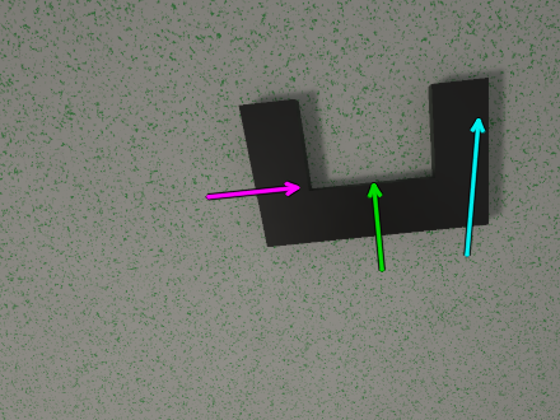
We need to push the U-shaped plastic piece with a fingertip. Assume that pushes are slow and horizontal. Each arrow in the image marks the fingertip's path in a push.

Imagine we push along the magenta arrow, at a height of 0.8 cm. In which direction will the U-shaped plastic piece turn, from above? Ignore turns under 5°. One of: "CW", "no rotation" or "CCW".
no rotation

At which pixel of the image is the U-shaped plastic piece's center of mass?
(371, 181)

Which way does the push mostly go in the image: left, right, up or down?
right

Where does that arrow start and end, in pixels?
From (208, 196) to (297, 187)
